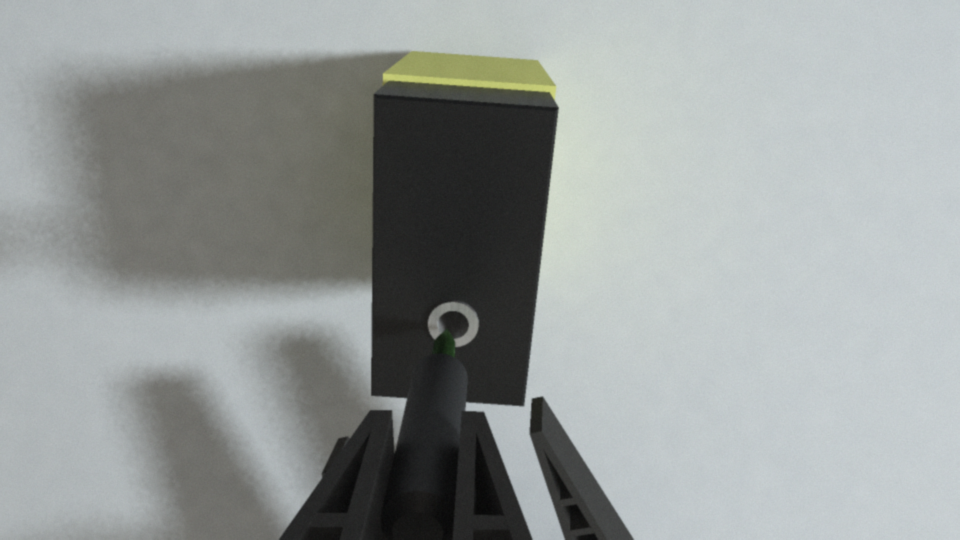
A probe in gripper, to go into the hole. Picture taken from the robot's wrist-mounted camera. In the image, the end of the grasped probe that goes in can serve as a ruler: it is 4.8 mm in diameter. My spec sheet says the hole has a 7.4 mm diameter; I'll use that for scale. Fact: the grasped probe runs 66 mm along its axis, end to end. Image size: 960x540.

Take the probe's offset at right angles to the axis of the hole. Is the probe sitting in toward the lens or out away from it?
out
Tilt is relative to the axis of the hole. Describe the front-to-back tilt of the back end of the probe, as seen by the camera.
Leaning toward the camera
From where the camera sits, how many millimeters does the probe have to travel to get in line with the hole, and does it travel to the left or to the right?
1.3 mm, to the right
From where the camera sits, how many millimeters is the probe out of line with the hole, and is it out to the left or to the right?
1.3 mm, to the left
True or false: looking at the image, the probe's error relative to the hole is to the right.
False
